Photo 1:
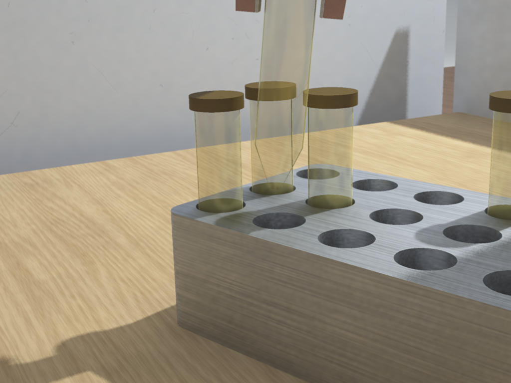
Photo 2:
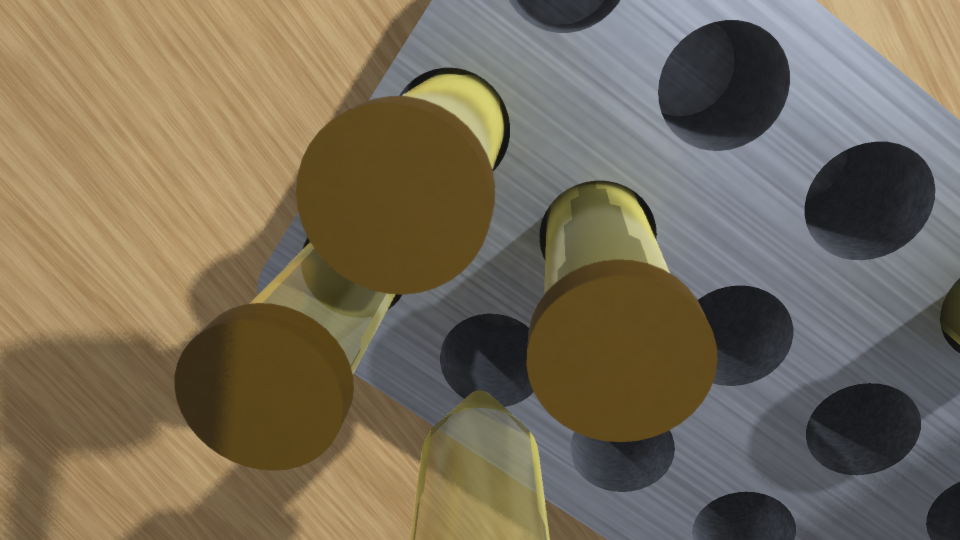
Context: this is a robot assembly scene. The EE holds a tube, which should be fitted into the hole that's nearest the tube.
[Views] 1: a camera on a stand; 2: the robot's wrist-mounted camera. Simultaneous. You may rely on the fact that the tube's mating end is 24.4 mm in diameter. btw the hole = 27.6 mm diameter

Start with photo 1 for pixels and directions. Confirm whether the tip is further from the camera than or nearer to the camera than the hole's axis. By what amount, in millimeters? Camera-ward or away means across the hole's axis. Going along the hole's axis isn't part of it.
0.7 mm nearer
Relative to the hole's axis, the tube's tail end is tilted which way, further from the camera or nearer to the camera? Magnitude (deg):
0°
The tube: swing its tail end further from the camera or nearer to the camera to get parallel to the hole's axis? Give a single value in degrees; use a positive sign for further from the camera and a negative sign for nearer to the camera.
0
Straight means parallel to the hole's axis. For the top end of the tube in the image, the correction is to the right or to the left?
left
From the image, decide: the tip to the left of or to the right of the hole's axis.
left
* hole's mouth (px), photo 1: (279, 220)
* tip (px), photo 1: (275, 187)
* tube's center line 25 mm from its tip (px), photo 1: (279, 139)
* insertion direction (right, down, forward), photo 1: [0.02, 0.96, 0.27]
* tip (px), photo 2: (480, 401)
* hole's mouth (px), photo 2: (492, 361)
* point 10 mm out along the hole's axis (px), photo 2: (489, 381)
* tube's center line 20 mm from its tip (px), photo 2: (480, 452)
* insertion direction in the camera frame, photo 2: [0.10, -0.36, 0.93]
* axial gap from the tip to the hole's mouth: 17.9 mm
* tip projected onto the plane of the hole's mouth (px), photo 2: (486, 364)
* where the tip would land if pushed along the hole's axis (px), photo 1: (276, 221)
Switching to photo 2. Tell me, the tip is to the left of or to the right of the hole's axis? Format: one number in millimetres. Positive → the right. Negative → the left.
-1.4
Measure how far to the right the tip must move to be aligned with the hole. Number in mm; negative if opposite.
+1.4
